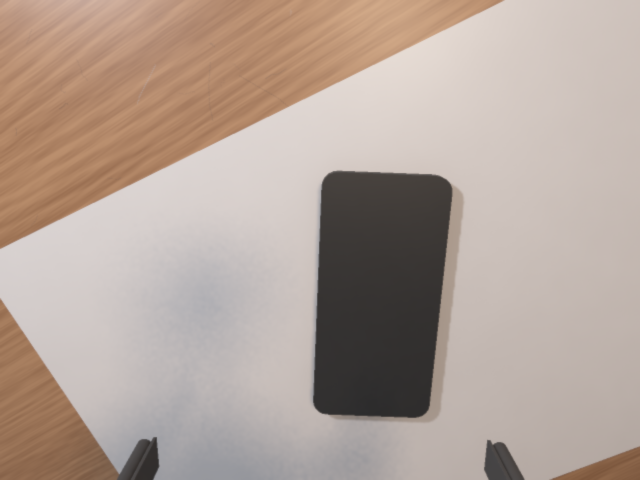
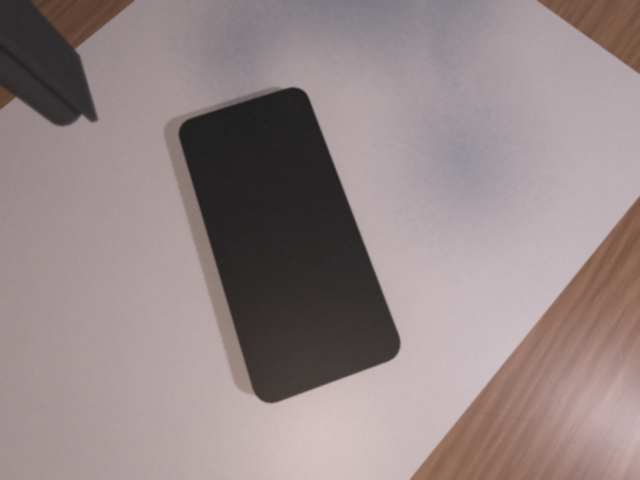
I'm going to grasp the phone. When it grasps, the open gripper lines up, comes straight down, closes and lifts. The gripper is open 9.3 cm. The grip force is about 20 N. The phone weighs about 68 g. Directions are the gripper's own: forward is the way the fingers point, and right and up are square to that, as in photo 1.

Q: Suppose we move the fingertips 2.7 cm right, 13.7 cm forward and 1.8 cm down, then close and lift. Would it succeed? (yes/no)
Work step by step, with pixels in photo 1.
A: Open fingertips: [287, 317] and [451, 318]
Their height above the table: 0.6 cm
Way in: clear.
The fingers overlap it by 0.3 cm from their tips.
Width at the pads: 6.9 cm
Once gripped, the pads press on it head-on.
Weight: about 68 g
Center of mass: [377, 300], 1.0 cm horizontally from the middle of where it's gripped
The pads can hold that.
Answer: yes

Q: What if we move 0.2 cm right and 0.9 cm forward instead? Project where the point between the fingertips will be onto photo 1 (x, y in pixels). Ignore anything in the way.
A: [329, 434]

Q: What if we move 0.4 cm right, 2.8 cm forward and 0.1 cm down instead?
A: [334, 398]

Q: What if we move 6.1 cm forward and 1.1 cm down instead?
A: [321, 375]

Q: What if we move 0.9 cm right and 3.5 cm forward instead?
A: [346, 386]
